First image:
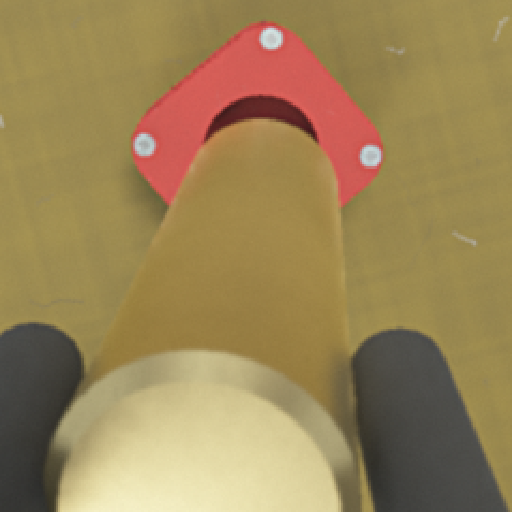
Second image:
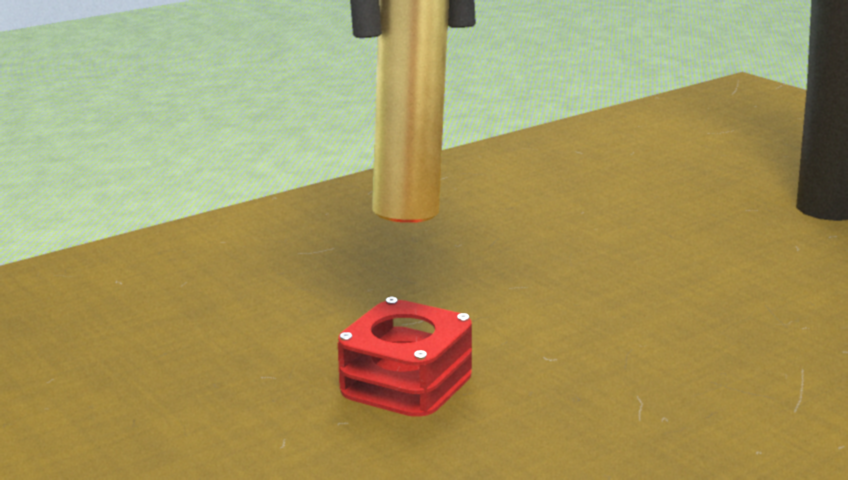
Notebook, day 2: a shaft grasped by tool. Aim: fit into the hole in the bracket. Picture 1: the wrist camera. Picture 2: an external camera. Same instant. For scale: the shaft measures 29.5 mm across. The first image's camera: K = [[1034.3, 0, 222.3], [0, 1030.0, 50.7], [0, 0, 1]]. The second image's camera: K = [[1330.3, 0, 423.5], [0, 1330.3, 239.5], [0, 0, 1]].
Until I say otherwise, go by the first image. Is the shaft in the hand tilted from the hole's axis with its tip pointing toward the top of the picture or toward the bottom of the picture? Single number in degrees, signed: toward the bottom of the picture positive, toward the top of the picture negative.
-5

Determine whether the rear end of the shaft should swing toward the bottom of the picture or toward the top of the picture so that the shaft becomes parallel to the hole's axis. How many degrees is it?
up, 5°

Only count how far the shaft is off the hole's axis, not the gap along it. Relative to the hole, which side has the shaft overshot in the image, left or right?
Left

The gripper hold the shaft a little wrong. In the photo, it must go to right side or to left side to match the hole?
Right side

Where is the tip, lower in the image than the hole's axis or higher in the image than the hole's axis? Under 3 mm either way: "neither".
neither
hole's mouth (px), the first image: (261, 153)
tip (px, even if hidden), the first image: (262, 191)
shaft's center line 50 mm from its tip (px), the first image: (244, 281)
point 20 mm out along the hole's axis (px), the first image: (264, 166)
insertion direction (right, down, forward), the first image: [0.00, -0.05, 1.00]
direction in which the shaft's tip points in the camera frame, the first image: [0.09, -0.13, 0.99]
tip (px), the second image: (405, 214)
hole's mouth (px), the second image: (403, 328)
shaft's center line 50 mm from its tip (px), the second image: (409, 102)
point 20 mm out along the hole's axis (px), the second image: (402, 288)
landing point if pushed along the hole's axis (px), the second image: (407, 328)
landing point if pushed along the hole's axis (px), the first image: (253, 148)
